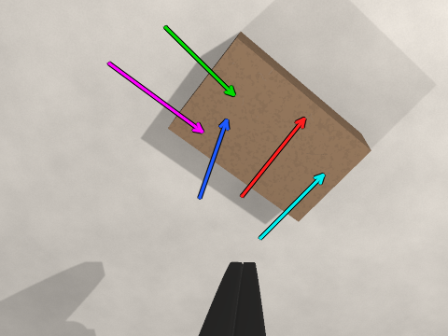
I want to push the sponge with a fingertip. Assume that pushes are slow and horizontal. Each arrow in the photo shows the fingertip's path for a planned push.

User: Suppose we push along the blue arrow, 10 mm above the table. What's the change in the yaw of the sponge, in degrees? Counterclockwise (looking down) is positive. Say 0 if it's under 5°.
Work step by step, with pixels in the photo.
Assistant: The push goes from (199, 197) to (226, 120).
In the photo, it goes mostly up.
The center of mass is at (270, 131).
The push's line passes left of the center of mass.
Pushing up, left of the center of mass, turns it clockwise.
Answer: -26
